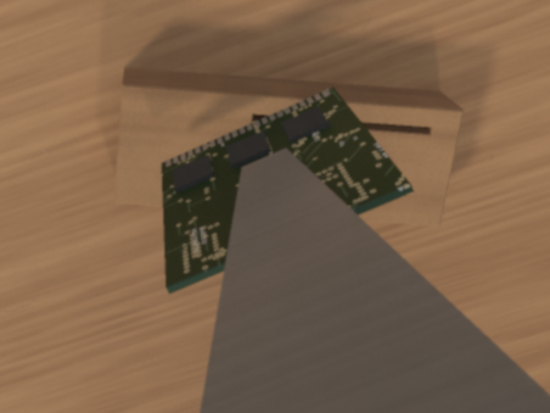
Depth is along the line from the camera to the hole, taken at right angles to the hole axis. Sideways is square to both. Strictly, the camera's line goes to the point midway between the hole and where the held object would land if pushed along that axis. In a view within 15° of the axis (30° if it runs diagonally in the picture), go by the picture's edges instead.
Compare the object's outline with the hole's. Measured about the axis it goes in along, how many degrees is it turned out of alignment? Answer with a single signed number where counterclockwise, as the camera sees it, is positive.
+30 degrees
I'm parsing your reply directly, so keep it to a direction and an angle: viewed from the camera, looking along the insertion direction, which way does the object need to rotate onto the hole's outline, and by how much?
clockwise 30°
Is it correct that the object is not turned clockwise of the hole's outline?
Yes
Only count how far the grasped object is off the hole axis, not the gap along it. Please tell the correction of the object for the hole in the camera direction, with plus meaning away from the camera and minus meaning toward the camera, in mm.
+15 mm
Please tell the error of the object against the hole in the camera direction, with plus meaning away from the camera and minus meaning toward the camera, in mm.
-15 mm
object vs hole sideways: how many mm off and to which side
21 mm, left
